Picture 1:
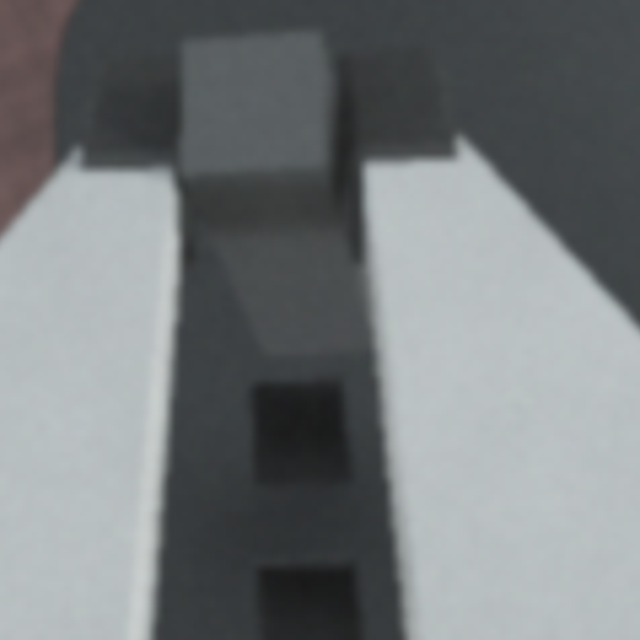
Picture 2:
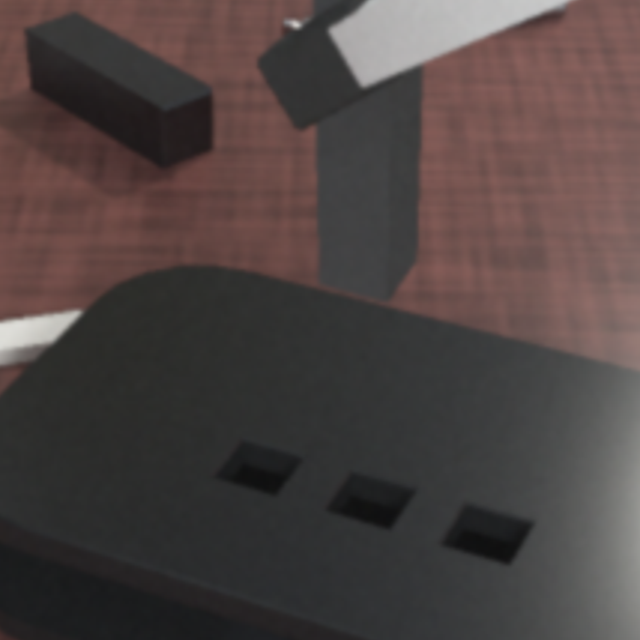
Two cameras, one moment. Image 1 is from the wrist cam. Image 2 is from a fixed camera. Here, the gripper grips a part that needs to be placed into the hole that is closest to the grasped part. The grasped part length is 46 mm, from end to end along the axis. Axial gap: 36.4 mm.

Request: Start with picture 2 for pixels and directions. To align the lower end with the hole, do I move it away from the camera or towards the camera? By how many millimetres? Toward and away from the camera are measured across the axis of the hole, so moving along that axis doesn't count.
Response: towards, 3.0 mm
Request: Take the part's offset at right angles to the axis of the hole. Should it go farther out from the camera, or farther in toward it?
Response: Farther in toward the camera, 3.0 mm.
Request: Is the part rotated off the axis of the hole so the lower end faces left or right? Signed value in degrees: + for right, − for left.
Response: 2
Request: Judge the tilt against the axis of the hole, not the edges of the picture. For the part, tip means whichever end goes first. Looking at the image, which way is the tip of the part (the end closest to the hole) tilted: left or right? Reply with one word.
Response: right
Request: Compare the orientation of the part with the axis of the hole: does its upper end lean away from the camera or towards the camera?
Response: towards
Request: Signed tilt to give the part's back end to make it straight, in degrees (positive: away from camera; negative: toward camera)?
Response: +6°
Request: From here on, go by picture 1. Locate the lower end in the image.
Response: (318, 297)
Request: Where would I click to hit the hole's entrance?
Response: (300, 429)
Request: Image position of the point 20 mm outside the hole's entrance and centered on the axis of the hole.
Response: (298, 378)
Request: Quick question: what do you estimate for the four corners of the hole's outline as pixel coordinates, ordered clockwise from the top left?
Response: (250, 382), (344, 378), (351, 478), (254, 482)
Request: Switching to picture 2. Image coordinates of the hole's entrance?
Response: (370, 498)
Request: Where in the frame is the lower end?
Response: (368, 272)
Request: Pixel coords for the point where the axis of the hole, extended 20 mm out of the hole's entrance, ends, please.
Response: (376, 386)
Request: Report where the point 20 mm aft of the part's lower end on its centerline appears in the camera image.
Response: (369, 142)
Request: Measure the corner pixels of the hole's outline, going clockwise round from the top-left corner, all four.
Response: (352, 469), (416, 488), (389, 528), (324, 508)
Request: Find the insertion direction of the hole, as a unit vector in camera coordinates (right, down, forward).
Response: [-0.01, 0.71, 0.70]
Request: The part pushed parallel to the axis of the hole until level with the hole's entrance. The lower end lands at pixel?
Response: (359, 485)
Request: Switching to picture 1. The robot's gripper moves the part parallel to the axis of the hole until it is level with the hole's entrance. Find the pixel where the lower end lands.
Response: (318, 402)
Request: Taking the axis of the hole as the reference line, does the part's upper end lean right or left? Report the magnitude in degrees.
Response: left, 6 degrees
